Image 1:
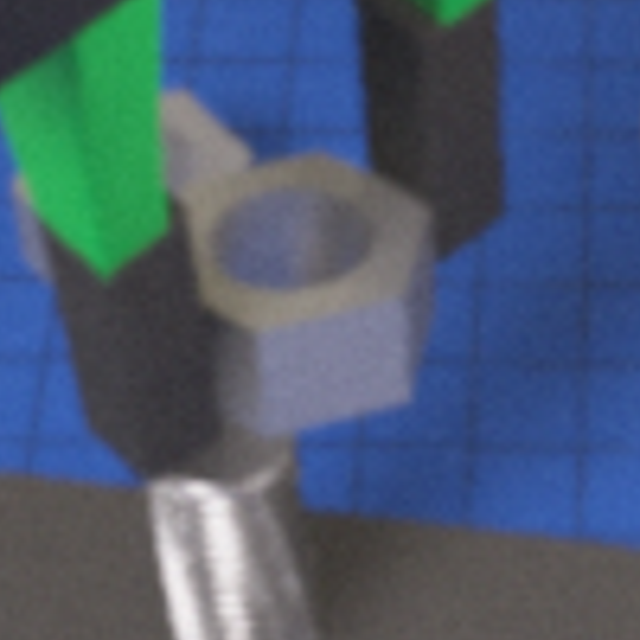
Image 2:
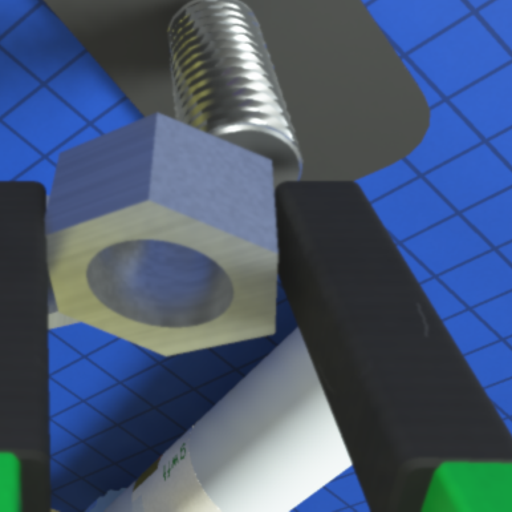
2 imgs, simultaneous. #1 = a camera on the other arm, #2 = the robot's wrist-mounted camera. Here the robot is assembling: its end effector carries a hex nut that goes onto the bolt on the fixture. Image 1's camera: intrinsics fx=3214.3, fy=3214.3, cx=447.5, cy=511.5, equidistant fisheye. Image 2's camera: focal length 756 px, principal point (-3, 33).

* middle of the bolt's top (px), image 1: (219, 433)
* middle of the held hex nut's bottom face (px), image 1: (298, 344)
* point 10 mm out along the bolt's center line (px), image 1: (211, 369)
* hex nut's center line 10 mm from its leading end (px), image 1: (292, 267)
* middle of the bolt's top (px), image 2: (242, 172)
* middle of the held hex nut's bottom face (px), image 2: (165, 194)
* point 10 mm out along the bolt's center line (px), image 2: (254, 227)
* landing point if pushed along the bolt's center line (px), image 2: (162, 164)
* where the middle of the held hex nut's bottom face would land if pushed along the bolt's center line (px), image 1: (302, 382)

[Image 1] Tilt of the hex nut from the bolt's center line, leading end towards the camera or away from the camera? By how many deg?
towards, 9.0 deg

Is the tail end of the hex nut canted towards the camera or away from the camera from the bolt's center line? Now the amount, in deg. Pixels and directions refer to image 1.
away, 9.0 deg

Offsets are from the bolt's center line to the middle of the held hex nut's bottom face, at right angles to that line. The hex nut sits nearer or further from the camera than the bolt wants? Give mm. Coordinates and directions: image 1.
Further, 6 mm.

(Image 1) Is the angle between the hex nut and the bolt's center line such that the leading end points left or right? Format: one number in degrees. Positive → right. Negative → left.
-1.2

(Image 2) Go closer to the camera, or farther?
Farther.

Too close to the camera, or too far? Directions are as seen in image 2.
Too close.
